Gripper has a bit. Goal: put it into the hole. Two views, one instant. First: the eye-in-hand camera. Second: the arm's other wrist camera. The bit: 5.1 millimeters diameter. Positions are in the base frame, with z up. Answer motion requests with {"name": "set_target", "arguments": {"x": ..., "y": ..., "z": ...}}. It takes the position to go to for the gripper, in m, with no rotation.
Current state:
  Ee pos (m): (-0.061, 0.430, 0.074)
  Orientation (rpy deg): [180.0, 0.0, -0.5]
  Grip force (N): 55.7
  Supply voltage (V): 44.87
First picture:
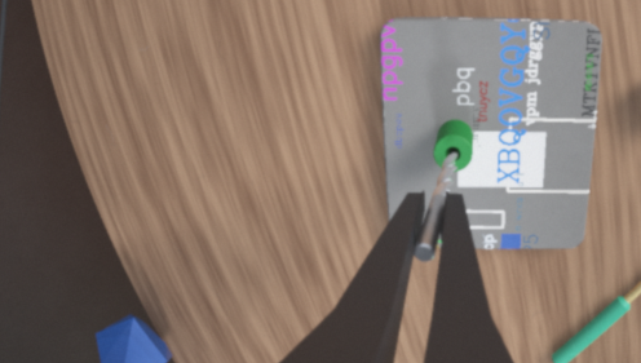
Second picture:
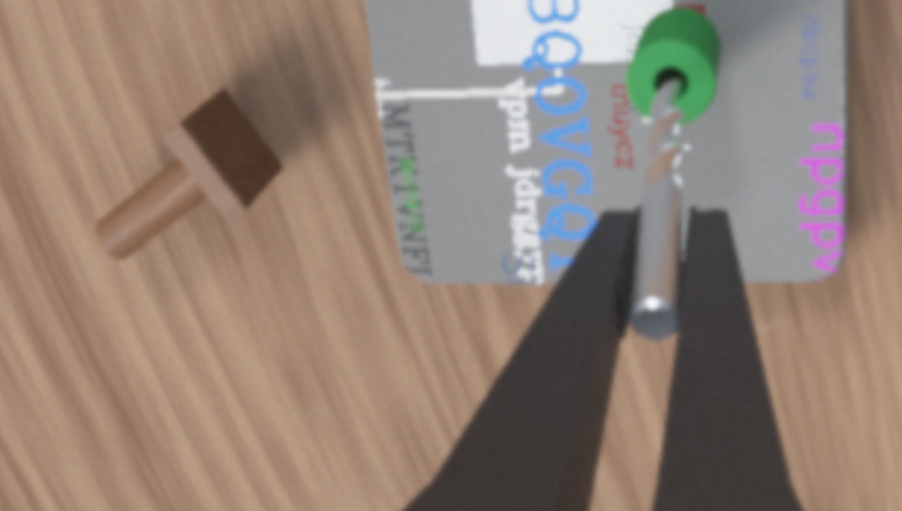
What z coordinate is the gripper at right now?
0.074 m
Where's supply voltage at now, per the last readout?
44.87 V
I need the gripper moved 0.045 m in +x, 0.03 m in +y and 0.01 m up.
{"name": "set_target", "arguments": {"x": -0.016, "y": 0.460, "z": 0.084}}
